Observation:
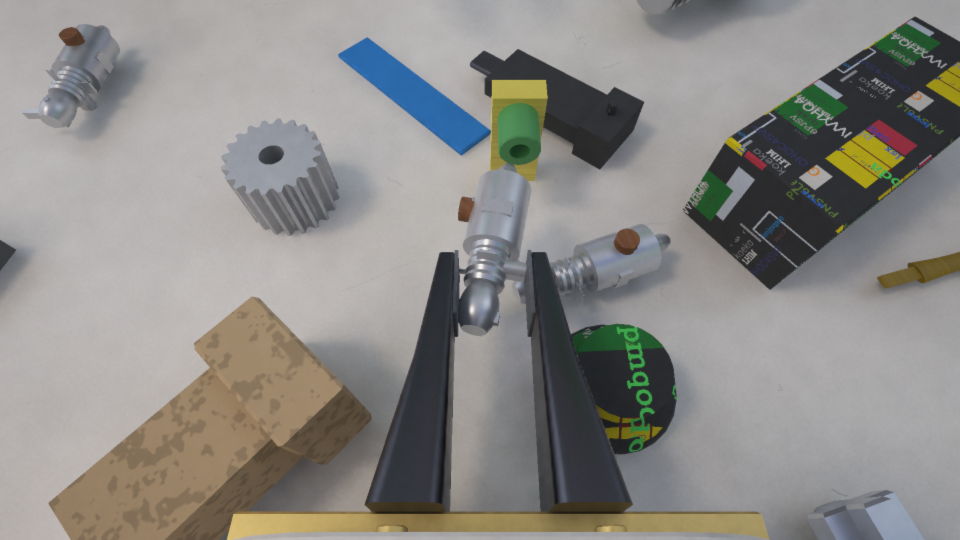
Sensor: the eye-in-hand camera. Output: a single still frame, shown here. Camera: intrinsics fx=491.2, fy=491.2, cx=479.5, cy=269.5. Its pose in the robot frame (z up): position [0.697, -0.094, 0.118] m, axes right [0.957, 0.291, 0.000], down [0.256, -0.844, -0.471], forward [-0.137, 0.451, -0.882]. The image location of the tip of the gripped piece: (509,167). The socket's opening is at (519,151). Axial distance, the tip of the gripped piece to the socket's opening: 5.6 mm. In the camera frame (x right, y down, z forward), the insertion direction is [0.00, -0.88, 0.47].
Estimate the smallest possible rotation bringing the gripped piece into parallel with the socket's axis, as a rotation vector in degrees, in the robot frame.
[0, 0, 11]
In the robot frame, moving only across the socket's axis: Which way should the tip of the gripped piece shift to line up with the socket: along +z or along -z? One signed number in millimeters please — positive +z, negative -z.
+1
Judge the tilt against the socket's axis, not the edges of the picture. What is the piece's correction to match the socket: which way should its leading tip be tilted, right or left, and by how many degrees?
Left, 11 degrees
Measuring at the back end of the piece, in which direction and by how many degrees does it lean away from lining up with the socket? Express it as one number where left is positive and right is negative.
+11°
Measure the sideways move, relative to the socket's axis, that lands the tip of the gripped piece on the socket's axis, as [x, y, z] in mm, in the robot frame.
[3.2, 1.0, 0.6]
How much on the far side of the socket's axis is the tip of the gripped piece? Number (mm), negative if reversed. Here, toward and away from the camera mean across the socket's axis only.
0
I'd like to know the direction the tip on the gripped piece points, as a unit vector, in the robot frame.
[-0.10, 1.00, 0.00]
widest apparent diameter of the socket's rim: 21 px
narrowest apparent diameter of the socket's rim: 14 px
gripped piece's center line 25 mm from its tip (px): (493,236)
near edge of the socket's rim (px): (519,144)
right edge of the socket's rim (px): (530,150)
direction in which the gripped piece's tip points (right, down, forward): [0.19, -0.87, 0.46]
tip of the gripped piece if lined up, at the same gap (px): (520,165)
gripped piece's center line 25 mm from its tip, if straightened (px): (511,238)
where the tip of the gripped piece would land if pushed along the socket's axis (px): (508,152)
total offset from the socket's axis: 3 mm
